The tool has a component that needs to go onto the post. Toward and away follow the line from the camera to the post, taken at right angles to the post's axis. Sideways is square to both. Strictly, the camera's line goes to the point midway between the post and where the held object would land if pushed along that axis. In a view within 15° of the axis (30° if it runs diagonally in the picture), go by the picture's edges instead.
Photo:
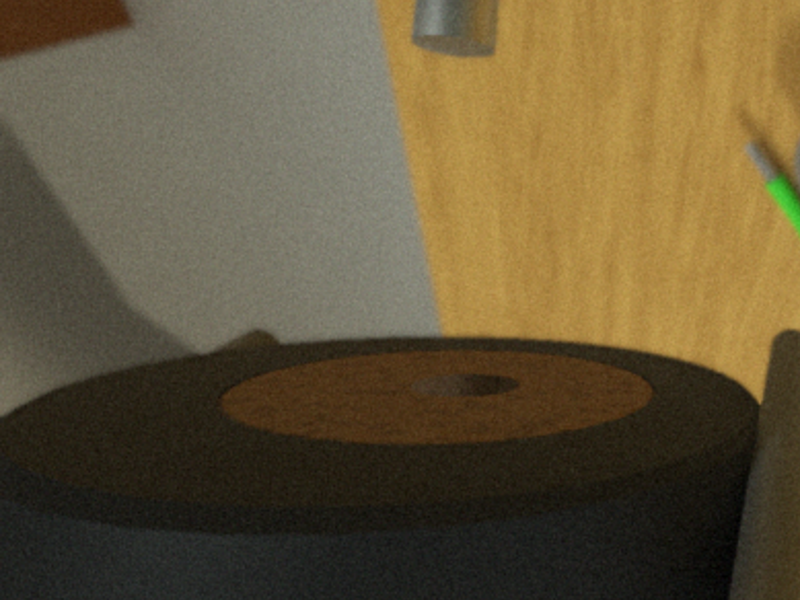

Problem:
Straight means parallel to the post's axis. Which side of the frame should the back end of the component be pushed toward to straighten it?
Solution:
Right
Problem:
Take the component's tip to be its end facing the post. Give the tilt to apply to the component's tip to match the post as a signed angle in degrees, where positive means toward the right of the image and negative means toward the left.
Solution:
-5°
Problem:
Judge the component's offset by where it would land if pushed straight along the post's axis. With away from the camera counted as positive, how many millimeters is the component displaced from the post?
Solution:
-2.4 mm
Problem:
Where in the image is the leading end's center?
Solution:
(467, 384)
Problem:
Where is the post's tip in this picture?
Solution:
(454, 47)
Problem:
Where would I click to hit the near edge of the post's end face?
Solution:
(454, 36)
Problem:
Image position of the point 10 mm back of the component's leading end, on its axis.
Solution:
(442, 522)
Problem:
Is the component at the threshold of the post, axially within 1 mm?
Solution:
no
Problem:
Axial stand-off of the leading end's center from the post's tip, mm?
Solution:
27.7 mm
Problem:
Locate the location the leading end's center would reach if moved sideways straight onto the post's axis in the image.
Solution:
(421, 383)
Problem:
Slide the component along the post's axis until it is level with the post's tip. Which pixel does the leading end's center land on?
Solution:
(496, 45)
